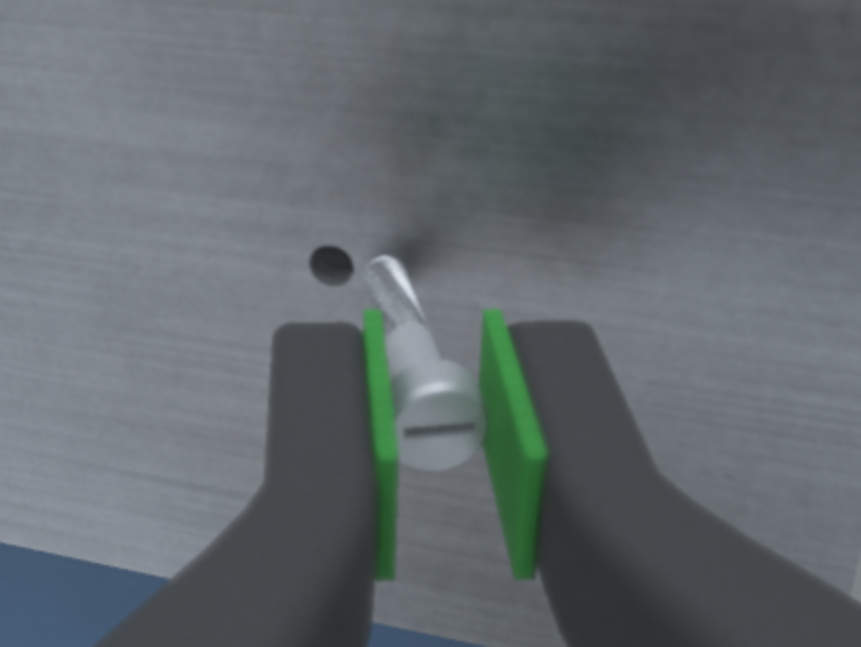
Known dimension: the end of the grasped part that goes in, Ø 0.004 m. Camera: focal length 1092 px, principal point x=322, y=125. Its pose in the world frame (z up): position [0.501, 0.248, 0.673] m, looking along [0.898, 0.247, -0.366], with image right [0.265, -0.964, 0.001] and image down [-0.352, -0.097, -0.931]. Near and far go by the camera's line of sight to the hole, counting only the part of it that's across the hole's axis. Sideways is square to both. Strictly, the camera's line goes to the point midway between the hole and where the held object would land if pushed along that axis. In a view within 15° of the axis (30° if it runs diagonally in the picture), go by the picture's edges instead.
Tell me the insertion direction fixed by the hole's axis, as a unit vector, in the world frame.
[1.00, 0.00, 0.00]
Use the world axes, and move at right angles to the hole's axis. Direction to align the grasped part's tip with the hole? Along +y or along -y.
+y
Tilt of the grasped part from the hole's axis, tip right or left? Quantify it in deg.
Left, 21°
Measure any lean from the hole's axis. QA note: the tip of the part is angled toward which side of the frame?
Left
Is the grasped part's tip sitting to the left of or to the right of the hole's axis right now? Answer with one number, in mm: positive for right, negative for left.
4.6
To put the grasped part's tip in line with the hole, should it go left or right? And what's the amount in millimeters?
Left, 4.6 mm
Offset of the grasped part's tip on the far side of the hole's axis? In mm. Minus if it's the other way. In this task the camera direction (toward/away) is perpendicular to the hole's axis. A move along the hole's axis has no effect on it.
-2.2
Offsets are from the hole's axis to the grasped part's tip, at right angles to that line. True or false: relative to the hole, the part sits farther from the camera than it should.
False
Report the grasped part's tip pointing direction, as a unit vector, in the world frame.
[0.92, 0.38, 0.01]
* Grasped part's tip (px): x=383, y=275
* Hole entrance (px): x=331, y=265
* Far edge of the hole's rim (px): x=322, y=283
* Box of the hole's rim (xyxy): [309, 244, 354, 286]
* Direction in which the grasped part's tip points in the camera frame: [-0.13, -0.37, 0.92]
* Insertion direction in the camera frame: [0.27, -0.35, 0.90]
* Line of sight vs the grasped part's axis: 31°
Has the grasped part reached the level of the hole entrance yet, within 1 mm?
Yes
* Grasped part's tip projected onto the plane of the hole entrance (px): x=385, y=270
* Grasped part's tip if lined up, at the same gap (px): x=329, y=270
